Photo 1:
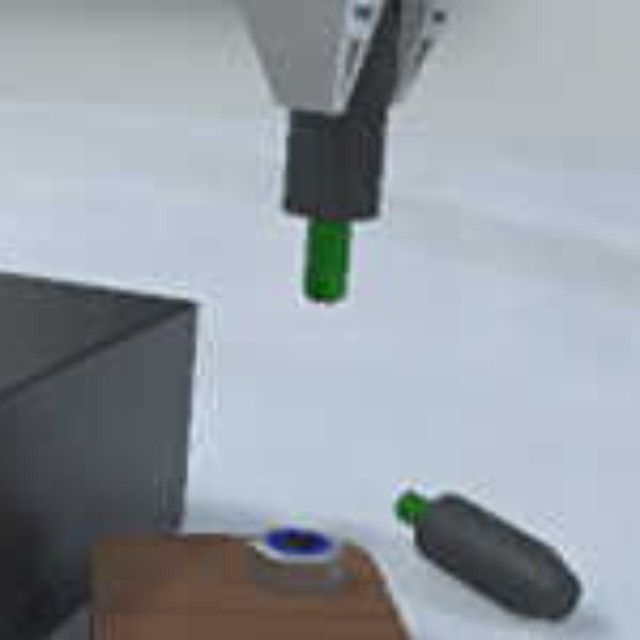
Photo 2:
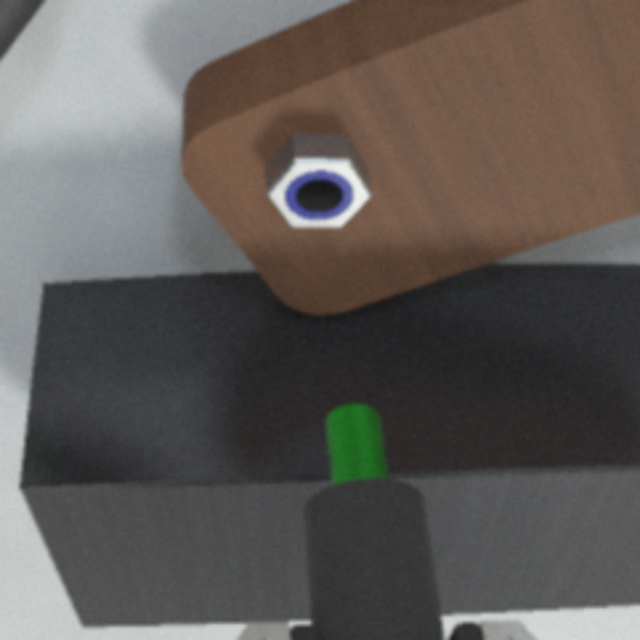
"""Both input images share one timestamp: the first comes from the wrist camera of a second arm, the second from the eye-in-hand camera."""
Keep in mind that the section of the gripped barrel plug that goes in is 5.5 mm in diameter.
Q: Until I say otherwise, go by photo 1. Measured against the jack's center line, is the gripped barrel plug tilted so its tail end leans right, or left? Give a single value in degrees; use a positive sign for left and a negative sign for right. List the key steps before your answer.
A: Leading end at x=324, y=300
20 mm back along its center line: x=336, y=139
If it were straight, that would be at x=340, y=139
The difference has a component of 4.5 px left
At about 8.35 px/mm, that's 4.5 / 8.35 = 0.5 mm
Its tail end leans asin(0.5 / 20) = 1° that way, so its leading end points right
=> 1

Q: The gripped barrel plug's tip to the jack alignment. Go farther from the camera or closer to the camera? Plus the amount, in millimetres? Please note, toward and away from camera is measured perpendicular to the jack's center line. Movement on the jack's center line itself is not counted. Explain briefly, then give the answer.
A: Photo 1: leading end at x=324, y=300, jack at x=298, y=542
Photo 2: leading end at x=351, y=413, jack at x=319, y=195
Let g be the gap along the axis, d the offset away from photo 1's camera, and s the offset to the right in photo 1
s ≈ 0.3 mm
In photo 1 it looks 29.8 mm out along the axis: 0.93 g + 0.36 d = 29.8
In photo 2 it looks 1.3 mm across the axis (right is positive): -0.98 d - 0.22 s = 1.3
Solving: g = 32.6 mm, d = -1.4 mm
=> farther, 1.4 mm
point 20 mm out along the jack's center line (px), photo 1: x=312, y=394
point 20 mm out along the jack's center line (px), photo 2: x=331, y=323
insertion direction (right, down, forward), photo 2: [0.00, -0.87, 0.50]
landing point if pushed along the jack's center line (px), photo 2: x=330, y=191
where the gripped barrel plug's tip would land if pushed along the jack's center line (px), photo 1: x=300, y=546

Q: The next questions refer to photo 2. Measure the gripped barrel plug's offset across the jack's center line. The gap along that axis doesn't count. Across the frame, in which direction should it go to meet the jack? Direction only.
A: left

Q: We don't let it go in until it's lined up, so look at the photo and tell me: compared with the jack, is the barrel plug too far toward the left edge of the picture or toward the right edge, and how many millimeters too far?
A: Toward the right edge, 1.3 mm

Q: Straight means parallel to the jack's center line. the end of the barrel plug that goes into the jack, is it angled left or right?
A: left

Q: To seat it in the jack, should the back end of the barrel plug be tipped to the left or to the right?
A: left
